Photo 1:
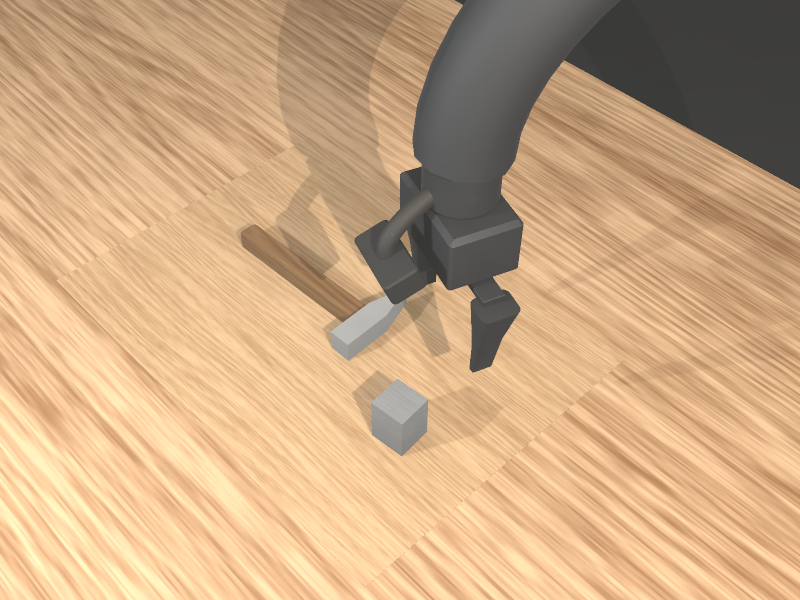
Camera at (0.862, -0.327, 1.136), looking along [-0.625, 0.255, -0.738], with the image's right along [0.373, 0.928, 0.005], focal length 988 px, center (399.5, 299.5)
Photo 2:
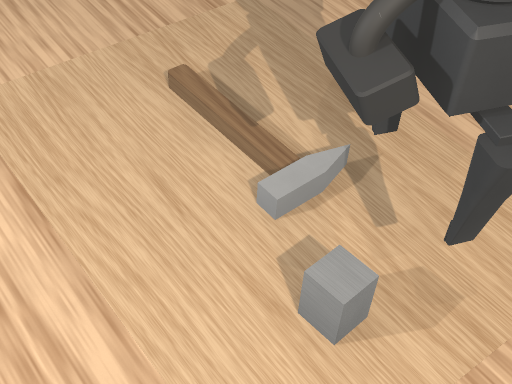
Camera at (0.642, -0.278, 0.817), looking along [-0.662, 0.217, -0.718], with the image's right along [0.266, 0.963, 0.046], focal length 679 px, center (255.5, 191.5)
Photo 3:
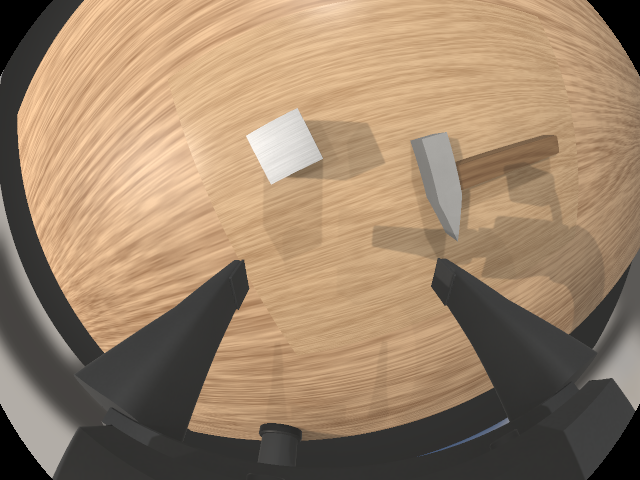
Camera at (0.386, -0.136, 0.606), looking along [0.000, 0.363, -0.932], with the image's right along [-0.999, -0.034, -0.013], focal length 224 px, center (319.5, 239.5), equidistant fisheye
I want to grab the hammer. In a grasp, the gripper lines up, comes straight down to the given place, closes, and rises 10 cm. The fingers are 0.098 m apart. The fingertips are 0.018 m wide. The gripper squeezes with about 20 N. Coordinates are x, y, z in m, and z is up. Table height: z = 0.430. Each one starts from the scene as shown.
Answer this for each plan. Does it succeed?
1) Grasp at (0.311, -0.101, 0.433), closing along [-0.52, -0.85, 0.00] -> No.
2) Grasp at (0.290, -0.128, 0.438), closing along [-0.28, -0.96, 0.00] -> Yes.
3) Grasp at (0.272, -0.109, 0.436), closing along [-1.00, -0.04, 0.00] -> Yes.
